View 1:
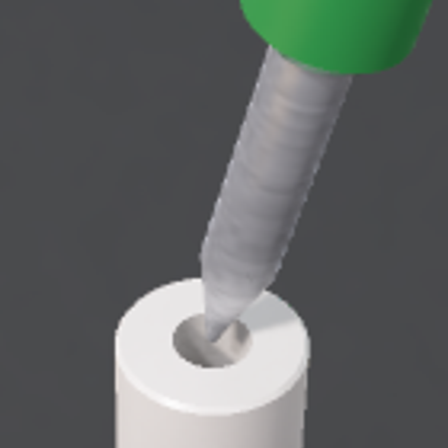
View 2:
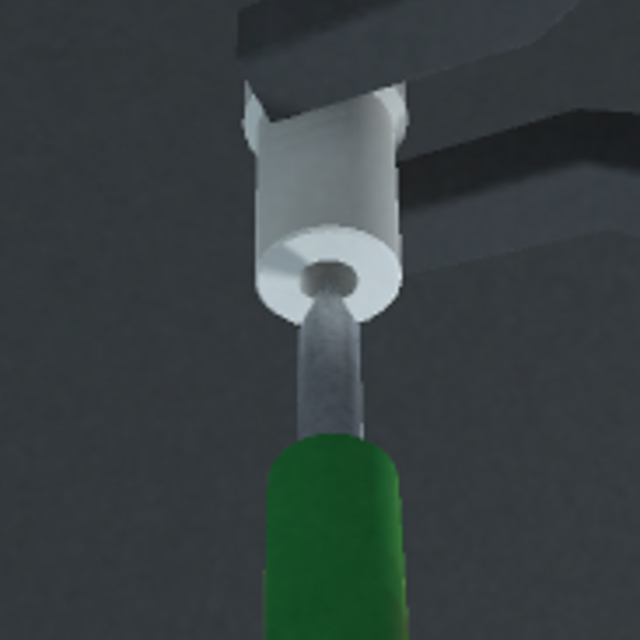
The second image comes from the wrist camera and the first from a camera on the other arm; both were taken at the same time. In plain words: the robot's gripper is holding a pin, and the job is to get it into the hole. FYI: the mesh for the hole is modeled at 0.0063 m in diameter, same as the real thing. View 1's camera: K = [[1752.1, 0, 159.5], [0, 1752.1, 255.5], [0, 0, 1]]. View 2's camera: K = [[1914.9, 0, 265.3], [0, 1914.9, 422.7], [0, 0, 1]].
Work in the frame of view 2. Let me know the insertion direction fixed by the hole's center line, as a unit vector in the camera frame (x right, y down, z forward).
[0.01, -0.77, 0.64]
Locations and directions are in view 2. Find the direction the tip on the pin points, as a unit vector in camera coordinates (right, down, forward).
[0.01, -0.61, 0.79]
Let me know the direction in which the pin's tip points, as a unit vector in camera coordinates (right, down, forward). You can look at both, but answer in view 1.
[-0.21, 0.67, 0.71]
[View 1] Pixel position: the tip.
[211, 337]
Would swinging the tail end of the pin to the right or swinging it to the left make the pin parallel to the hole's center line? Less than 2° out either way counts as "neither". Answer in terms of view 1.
left
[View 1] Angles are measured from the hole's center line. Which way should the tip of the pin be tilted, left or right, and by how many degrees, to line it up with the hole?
Right, 12 degrees
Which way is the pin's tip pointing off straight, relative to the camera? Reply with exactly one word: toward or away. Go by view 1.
away
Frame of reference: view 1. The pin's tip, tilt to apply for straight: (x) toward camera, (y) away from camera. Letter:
x
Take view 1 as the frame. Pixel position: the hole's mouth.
[212, 339]
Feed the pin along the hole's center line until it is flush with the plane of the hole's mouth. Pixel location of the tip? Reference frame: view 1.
[211, 339]
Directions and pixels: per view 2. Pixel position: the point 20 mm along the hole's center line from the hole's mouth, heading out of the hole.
[330, 430]
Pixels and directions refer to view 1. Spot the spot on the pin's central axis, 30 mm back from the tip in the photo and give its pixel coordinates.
[315, 47]
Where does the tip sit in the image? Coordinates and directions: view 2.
[328, 282]
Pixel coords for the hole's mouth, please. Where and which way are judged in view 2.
[328, 281]
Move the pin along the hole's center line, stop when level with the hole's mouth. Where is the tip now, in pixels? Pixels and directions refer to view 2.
[328, 281]
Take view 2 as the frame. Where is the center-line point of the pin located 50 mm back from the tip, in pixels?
[335, 614]
